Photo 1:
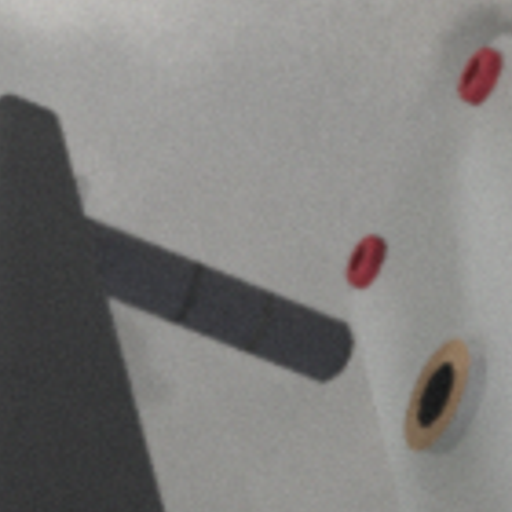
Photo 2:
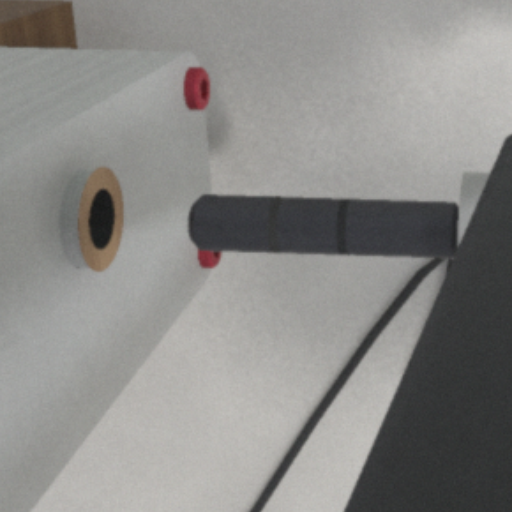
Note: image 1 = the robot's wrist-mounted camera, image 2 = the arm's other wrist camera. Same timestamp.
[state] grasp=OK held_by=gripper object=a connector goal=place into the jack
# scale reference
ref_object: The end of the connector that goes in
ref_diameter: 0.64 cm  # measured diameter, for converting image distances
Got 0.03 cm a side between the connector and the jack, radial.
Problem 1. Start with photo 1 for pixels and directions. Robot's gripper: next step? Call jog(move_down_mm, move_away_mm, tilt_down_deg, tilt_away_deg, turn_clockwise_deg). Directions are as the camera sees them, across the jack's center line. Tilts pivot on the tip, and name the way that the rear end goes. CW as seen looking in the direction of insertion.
jog(0.1, 0.0, 0, 0, 0)
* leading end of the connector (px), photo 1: [342, 356]
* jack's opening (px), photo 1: [436, 395]
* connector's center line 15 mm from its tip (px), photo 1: [202, 299]
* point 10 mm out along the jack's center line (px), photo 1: [345, 358]
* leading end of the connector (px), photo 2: [194, 222]
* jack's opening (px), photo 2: [101, 219]
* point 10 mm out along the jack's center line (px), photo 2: [191, 221]
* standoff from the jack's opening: 10.4 mm
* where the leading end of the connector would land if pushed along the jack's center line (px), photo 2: [101, 219]
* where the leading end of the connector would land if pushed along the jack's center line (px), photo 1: [436, 394]
